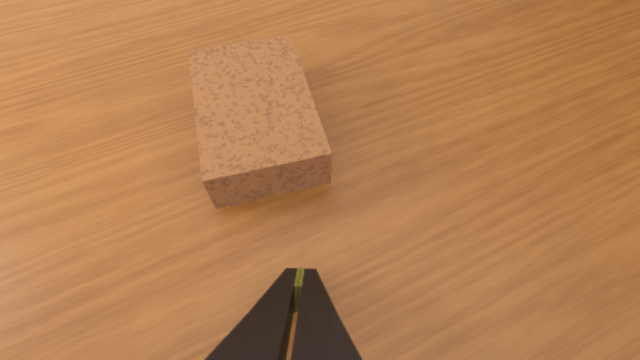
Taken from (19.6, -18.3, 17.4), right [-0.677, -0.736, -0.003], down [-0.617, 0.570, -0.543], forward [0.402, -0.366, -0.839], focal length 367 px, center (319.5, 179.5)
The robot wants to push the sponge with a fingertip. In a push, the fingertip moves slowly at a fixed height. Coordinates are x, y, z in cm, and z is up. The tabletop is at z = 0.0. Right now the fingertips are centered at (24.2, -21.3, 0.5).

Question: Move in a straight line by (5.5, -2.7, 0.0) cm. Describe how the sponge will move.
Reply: It slides along with almost no turn.

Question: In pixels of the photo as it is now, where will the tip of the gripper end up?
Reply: (272, 174)

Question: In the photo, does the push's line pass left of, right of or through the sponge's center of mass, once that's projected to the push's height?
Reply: Through it

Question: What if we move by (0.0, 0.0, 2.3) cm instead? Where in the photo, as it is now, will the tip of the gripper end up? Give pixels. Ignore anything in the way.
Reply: (298, 261)

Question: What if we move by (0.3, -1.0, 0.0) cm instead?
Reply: (312, 260)
